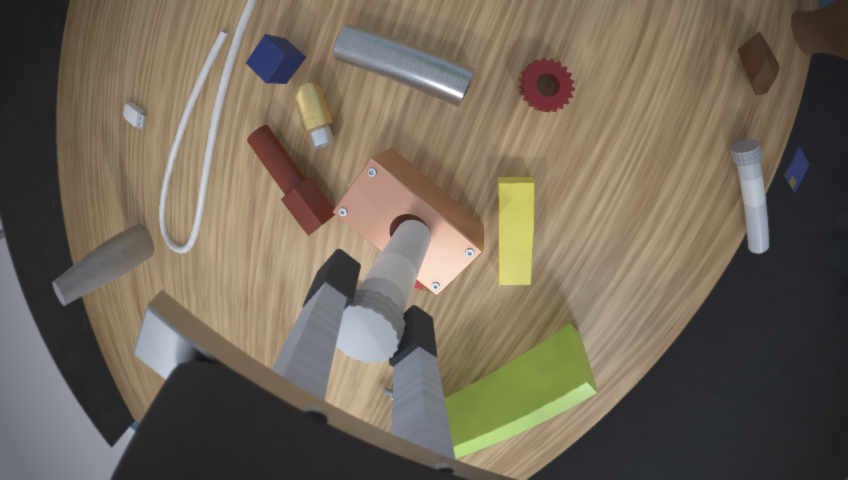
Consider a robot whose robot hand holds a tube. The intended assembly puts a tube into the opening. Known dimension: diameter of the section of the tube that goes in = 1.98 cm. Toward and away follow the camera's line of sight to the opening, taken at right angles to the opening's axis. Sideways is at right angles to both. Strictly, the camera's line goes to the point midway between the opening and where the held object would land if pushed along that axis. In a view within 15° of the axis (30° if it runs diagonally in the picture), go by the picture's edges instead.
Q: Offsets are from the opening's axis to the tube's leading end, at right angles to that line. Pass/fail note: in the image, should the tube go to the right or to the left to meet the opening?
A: To the left
